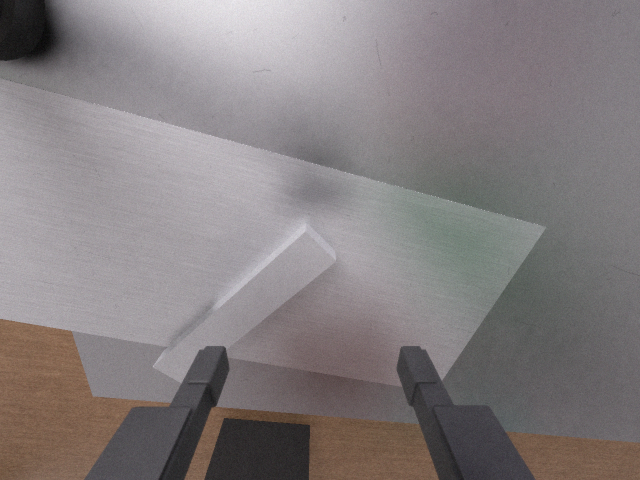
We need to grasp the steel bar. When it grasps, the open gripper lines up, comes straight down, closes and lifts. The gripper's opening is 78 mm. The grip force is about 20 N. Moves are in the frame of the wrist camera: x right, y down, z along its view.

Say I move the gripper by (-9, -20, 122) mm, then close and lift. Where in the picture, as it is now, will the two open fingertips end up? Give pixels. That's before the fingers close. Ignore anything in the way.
(266, 274) and (347, 275)

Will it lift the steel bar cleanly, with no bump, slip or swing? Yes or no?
No

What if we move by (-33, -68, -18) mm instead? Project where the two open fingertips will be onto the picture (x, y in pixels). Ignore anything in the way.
(124, 203) and (328, 205)

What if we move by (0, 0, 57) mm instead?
(259, 317) and (371, 318)

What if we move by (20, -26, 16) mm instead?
(279, 292) and (426, 293)

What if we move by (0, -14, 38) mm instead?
(251, 304) and (378, 305)

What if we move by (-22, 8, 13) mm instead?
(194, 361) and (346, 361)

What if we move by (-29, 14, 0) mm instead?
(164, 389) and (335, 388)

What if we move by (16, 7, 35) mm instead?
(276, 341) and (406, 341)

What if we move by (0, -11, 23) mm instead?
(243, 318) and (384, 318)
